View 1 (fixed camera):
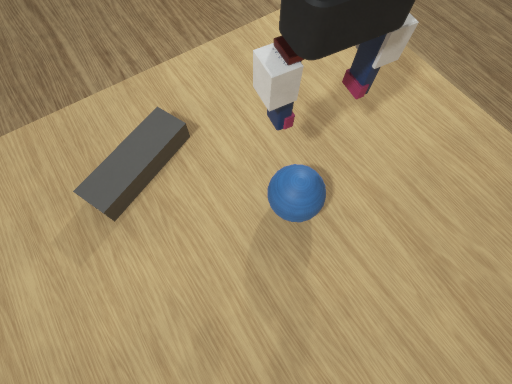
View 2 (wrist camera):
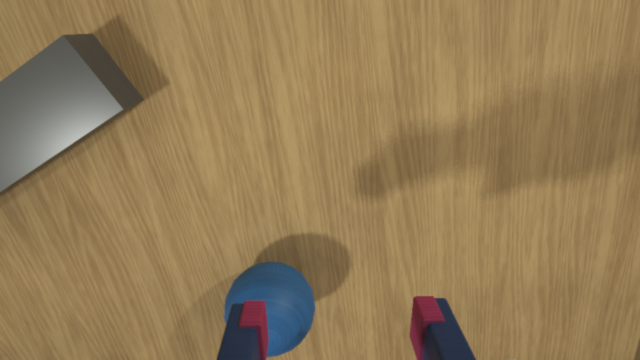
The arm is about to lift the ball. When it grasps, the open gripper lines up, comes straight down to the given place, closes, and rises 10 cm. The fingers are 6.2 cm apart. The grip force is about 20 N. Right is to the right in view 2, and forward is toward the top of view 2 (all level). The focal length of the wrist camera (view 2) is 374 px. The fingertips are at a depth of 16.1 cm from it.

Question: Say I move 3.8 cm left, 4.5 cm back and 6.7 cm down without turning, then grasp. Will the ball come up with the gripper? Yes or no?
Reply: Yes
